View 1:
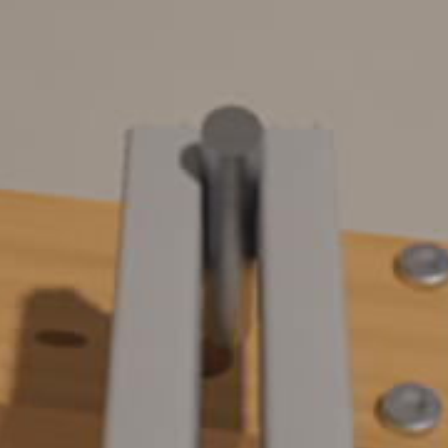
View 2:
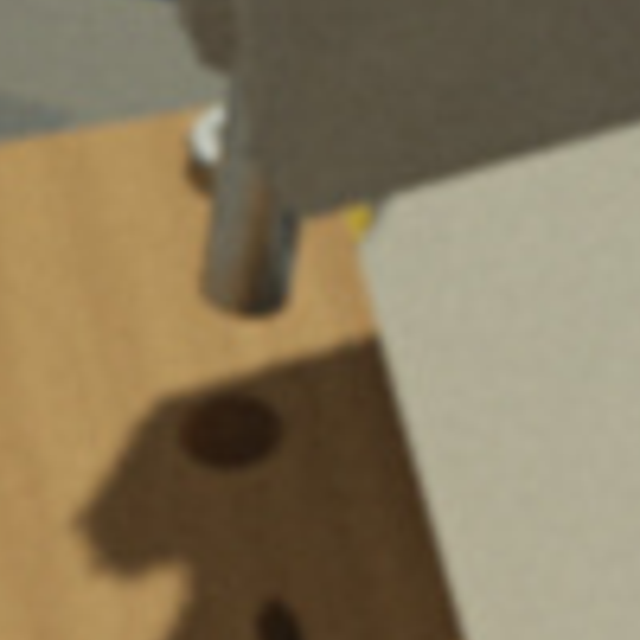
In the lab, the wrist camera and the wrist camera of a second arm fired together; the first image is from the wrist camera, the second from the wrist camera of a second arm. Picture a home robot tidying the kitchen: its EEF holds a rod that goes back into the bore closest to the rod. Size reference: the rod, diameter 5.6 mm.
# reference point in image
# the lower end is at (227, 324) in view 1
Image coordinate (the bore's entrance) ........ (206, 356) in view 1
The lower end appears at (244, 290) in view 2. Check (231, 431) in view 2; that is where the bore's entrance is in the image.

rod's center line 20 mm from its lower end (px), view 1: (229, 230)
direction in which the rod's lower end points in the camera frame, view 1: [-0.07, 0.51, 0.86]
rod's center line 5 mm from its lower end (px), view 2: (256, 221)
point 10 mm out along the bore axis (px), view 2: (215, 308)
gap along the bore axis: 8.5 mm
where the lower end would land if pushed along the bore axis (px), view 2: (257, 394)
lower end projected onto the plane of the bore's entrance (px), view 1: (227, 373)
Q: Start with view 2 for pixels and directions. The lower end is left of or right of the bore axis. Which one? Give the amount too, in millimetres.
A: 1.8 mm right
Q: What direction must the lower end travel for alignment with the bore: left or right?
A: left
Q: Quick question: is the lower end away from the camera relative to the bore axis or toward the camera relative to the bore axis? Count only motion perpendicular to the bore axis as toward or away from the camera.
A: away
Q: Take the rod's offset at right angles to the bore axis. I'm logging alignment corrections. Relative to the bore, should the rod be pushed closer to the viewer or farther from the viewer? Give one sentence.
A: It should be pushed closer to the viewer.
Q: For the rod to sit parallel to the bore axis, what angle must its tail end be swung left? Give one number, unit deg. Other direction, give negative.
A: +13
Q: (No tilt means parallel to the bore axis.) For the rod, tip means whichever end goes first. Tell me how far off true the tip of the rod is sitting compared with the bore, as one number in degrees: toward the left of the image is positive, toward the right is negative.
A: 13°
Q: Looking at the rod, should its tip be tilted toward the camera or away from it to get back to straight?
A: away
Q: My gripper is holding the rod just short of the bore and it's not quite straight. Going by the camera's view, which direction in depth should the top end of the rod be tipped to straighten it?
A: Toward the camera
